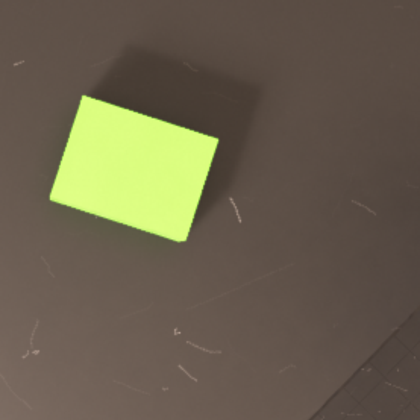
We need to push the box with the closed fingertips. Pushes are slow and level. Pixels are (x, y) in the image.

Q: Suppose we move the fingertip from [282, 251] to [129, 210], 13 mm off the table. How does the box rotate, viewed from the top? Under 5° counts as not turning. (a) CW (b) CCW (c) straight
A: a
